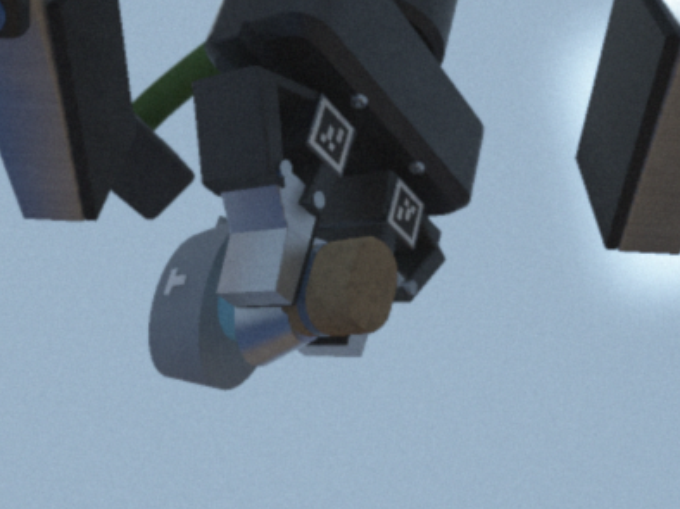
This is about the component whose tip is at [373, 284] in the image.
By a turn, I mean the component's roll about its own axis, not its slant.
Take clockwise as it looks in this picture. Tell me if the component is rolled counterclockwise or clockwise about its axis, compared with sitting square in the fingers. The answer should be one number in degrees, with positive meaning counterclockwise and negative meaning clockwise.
+3
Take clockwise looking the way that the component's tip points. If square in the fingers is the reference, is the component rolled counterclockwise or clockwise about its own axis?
Clockwise
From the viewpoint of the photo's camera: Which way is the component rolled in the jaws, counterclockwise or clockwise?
Counterclockwise
